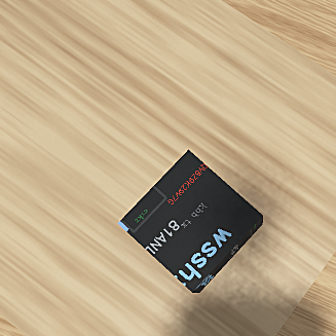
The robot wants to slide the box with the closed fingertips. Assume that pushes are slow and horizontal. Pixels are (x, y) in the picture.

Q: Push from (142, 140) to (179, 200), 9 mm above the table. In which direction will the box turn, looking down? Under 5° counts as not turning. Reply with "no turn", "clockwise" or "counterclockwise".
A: no turn

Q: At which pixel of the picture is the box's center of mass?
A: (194, 223)

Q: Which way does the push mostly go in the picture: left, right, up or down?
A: down
